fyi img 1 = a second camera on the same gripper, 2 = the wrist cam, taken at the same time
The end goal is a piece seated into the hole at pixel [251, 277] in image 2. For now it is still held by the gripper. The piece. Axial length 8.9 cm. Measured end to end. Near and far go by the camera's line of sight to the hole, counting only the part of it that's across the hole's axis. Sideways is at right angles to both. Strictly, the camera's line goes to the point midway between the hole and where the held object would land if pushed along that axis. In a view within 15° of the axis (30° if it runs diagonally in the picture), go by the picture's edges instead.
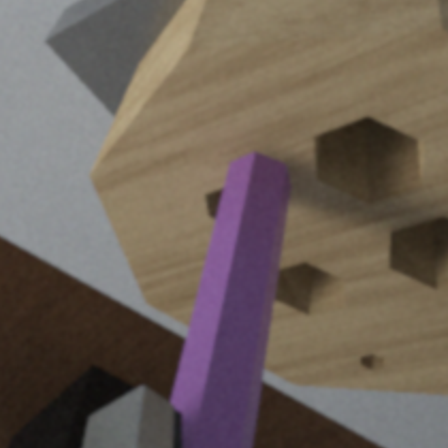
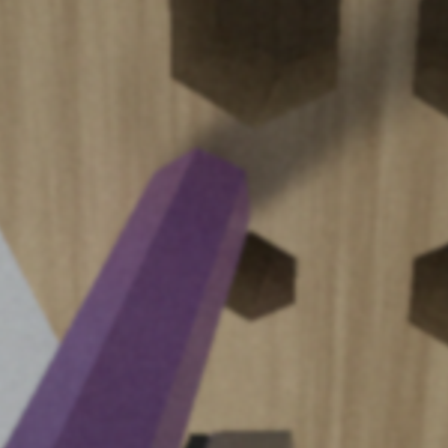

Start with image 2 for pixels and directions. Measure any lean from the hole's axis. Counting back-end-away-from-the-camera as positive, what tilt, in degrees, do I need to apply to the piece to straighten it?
-2 degrees
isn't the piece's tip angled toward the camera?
yes
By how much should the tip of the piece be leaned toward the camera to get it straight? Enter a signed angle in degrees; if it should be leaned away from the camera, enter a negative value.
-2°
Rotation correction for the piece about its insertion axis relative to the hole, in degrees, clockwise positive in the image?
+5
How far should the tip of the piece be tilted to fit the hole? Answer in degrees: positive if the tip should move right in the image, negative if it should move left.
+2°
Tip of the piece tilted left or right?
Left
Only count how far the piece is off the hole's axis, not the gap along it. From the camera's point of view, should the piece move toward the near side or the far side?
Toward the far side.
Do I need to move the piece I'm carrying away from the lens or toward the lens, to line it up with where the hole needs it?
I need to move it away from the lens.
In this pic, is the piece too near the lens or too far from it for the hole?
Too near
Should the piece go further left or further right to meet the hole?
right
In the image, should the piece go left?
No
